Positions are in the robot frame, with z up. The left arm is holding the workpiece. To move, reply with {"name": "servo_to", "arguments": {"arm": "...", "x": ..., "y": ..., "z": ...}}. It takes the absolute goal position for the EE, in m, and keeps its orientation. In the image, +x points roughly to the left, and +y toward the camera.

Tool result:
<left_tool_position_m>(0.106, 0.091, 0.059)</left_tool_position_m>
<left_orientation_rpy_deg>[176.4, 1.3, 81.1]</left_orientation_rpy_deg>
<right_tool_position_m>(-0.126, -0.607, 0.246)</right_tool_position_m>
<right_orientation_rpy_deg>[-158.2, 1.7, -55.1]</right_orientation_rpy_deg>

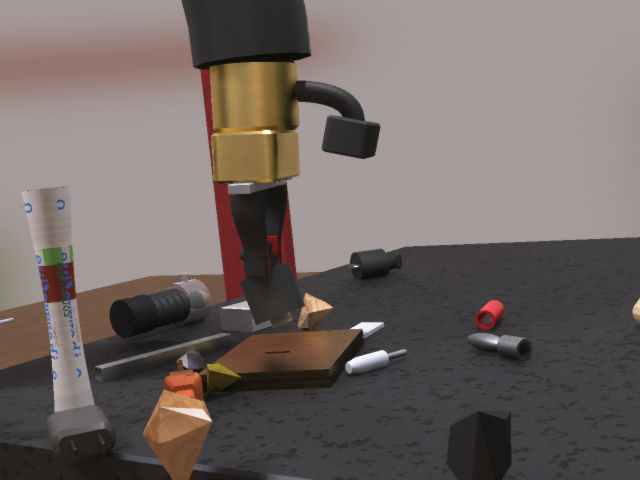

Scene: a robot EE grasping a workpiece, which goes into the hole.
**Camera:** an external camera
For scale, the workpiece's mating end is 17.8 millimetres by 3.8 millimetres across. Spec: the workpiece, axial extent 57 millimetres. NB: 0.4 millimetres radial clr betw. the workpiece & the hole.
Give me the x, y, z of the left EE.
(0.106, 0.091, 0.059)
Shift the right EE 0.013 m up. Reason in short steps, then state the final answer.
Now at (-0.126, -0.607, 0.246)
Move by (0.000, 0.000, 0.013)
x: -0.126 + 0.000 = -0.126
y: -0.607 + 0.000 = -0.607
z: 0.246 + 0.013 = 0.259
Answer: {"name": "servo_to", "arguments": {"arm": "right", "x": -0.126, "y": -0.607, "z": 0.259}}
